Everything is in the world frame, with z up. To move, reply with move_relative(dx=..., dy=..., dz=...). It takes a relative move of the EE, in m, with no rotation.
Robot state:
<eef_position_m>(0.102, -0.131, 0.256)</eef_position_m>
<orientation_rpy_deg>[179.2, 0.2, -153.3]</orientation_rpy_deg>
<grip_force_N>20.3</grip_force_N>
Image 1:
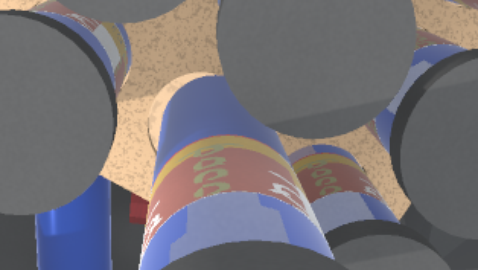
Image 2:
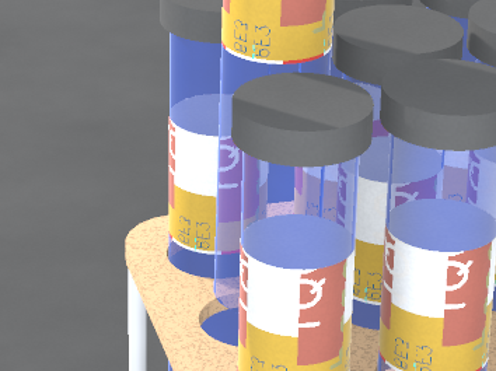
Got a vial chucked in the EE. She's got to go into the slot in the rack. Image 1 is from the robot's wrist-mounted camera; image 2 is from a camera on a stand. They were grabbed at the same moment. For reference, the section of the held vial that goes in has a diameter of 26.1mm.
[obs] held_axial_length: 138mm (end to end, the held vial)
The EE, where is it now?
(0.102, -0.131, 0.256)
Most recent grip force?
20.3 N
